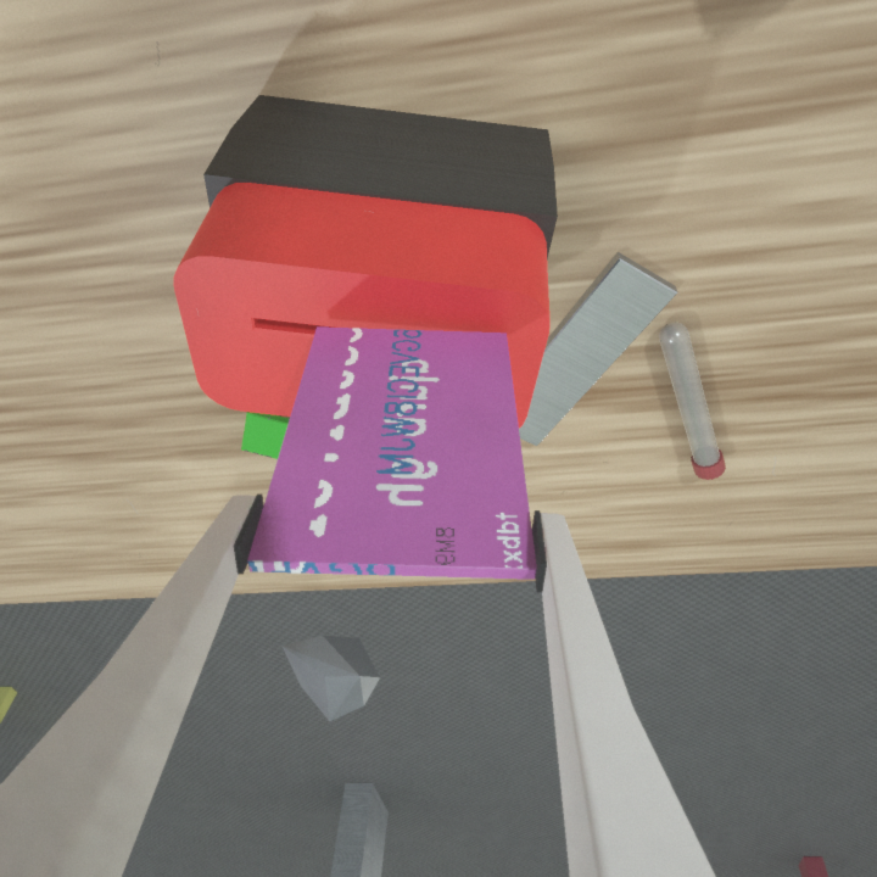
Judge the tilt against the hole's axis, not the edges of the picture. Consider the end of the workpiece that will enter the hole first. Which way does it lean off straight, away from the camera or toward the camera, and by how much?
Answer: Away from the camera, 11°
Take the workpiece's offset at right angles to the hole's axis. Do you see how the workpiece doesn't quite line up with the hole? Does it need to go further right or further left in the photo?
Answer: It needs to go further left.
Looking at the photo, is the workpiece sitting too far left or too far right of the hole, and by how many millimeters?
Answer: Too far right, 17 mm
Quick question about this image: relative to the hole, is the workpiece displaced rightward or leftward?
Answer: It's displaced rightward.
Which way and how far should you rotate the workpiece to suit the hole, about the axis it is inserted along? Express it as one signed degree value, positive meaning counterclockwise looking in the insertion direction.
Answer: -4°
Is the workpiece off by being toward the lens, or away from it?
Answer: Toward the lens, 8 mm.
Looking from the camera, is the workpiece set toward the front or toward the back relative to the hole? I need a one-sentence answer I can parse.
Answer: It is set toward the front.
